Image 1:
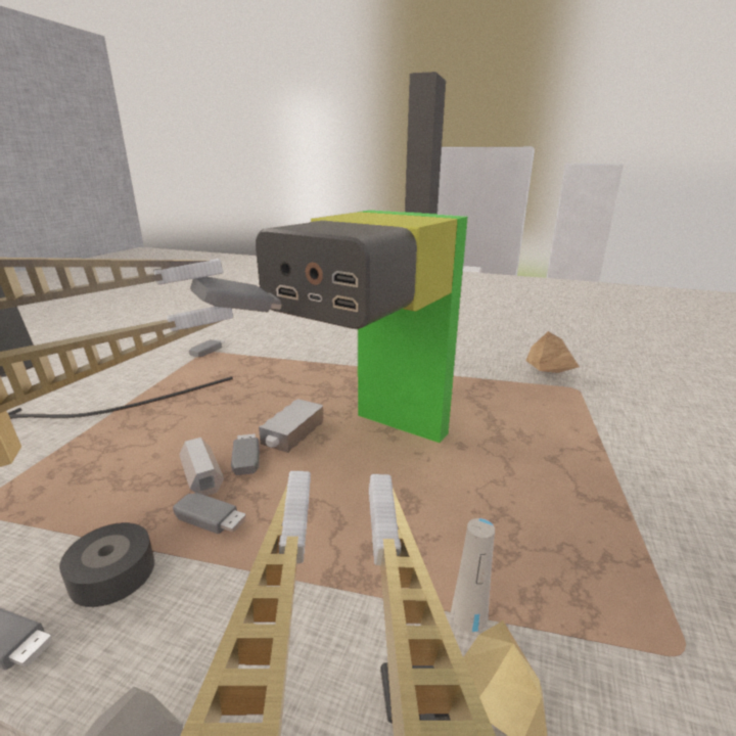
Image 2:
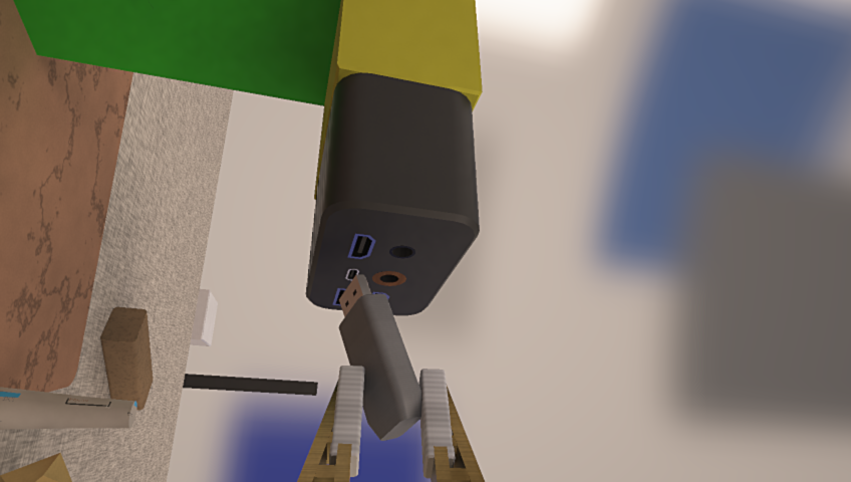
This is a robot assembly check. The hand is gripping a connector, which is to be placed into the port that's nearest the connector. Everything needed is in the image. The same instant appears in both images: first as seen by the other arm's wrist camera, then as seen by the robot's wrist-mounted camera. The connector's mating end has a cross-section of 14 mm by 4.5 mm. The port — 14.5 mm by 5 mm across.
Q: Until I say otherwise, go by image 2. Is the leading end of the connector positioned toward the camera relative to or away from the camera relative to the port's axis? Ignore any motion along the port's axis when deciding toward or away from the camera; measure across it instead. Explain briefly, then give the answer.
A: Image 2: leading end at (353, 286), port at (362, 247)
Image 1: leading end at (274, 300), port at (287, 292)
Let g be the gap along the axis, d the offset away from image 2's camera, and s the offset to the right in image 2
s ≈ -2.0 mm
In image 2 it looks 12.7 mm out along the axis: 0.88 g + 0.48 d = 12.7
In image 1 it looks 8.1 mm out along the axis: 0.71 g - 0.69 d - 0.16 s = 8.1
Solving: g = 13.2 mm, d = 2.3 mm
=> away
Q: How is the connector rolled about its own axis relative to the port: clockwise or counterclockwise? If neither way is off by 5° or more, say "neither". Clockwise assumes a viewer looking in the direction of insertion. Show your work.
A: Across its leading end, its midline runs from (347, 286) to (359, 286)
Matched to the port, that would run from (346, 288) to (360, 285)
So it's rolled about 16° clockwise
=> clockwise
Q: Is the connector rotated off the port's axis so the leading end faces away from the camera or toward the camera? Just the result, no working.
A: away
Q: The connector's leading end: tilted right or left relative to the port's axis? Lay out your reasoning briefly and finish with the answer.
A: Leading end at (353, 286)
30 mm back along its center line: (382, 372)
If it were straight, that would be at (347, 380)
The difference has a component of 33.9 px right
At about 3.45 px/mm, that's 33.9 / 3.45 = 9.8 mm
Its rear end leans asin(9.8 / 30) = 19° that way, so its leading end points left
=> left
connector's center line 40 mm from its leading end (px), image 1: (211, 291)
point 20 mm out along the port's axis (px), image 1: (262, 299)
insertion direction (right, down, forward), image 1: [0.55, -0.34, 0.77]
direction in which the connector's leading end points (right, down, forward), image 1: [0.63, 0.00, 0.77]
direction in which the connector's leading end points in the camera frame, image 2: [-0.34, -0.79, 0.51]
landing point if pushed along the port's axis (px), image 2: (355, 250)
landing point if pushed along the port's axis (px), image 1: (290, 295)
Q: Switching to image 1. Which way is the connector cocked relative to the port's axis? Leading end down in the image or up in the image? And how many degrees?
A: down, 20°
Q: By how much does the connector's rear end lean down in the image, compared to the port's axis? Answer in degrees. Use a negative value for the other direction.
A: -20
